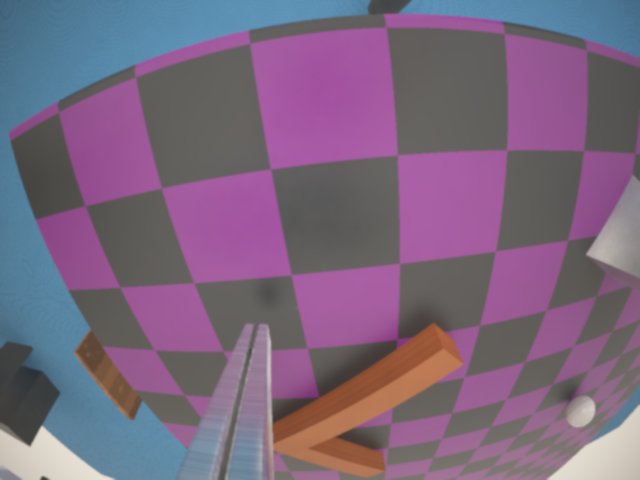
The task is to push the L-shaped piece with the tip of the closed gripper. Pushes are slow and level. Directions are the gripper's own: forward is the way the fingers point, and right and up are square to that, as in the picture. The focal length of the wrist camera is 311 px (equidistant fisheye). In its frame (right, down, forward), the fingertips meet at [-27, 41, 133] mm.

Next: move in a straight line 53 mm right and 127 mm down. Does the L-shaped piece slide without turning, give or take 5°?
Yes
